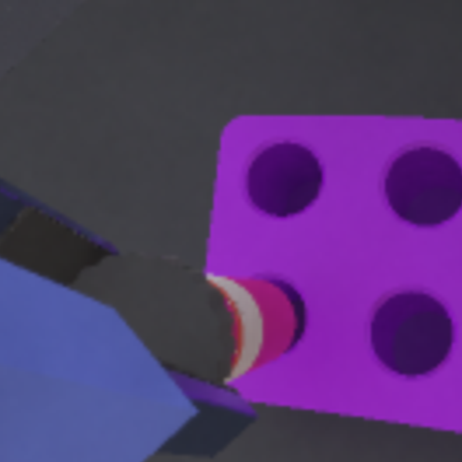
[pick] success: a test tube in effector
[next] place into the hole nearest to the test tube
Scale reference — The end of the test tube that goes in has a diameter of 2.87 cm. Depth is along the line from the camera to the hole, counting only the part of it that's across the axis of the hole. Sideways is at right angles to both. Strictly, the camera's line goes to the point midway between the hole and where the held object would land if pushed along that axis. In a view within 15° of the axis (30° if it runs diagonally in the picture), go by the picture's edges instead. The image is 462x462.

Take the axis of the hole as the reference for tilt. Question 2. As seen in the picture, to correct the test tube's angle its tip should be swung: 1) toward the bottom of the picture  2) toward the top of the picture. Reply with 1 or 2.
1

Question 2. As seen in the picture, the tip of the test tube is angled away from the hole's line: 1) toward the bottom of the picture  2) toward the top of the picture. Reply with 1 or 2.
2

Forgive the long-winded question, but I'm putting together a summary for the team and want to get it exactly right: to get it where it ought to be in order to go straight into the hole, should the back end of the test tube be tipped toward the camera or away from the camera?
Away

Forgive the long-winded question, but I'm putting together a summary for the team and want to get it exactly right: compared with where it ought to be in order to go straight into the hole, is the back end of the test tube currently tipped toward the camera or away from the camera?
Toward

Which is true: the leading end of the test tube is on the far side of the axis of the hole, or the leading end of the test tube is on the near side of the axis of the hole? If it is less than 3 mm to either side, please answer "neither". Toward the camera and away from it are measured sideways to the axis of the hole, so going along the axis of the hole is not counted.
Near side

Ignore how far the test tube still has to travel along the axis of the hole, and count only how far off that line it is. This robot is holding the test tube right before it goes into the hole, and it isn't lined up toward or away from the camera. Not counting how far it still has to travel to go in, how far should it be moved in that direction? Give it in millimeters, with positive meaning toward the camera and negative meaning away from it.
-5 mm

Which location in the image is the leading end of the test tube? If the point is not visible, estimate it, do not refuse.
(252, 322)

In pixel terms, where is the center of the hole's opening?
(266, 316)

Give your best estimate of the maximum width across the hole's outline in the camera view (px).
80

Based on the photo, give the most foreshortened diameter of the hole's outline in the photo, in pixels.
76

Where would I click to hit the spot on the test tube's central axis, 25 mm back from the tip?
(235, 325)

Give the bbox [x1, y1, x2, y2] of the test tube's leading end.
[215, 283, 291, 361]

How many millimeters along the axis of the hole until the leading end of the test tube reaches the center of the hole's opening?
Hard to tell from this far: about 14 to 43 mm. A closer look would settle it.

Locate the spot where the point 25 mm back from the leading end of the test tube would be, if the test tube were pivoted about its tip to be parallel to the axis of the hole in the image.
(225, 311)

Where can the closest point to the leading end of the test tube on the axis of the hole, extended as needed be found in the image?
(242, 306)

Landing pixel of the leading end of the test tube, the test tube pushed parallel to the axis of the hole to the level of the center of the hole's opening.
(275, 331)
